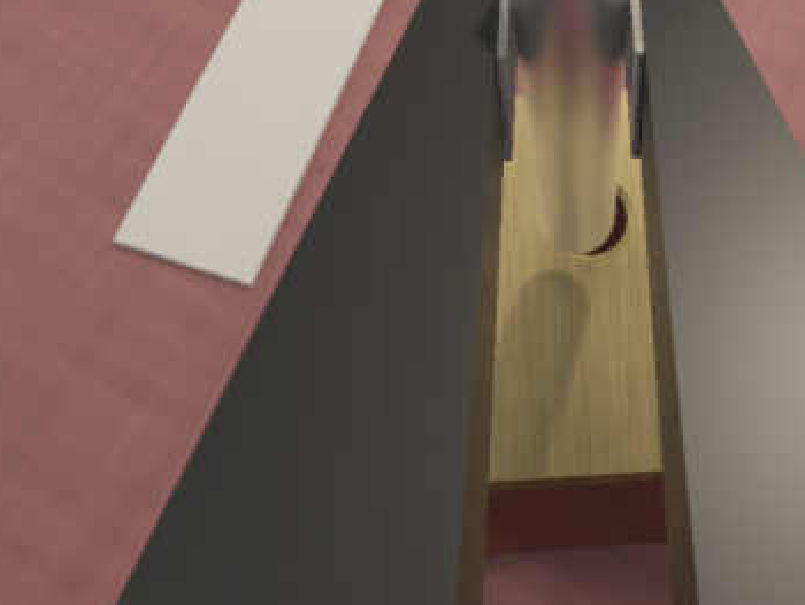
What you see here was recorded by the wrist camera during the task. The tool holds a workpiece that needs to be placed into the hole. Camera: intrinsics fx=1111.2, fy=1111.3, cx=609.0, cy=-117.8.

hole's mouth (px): (591, 216)
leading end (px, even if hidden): (576, 217)
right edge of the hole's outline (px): (627, 216)
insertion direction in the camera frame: [-0.02, 0.56, 0.83]
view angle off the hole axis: 17.1°
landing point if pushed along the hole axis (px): (576, 236)
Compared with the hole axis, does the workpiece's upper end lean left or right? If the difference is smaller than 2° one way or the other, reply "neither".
neither
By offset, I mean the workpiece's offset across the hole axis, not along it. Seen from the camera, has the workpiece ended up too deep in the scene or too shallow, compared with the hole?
Too shallow
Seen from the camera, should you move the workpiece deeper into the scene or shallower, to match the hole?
Deeper
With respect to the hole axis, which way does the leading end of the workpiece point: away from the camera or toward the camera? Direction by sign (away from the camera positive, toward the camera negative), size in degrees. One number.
0.0
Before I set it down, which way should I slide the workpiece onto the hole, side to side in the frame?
Right
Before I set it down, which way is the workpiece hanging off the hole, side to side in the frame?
Left
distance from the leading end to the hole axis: 4.0 mm
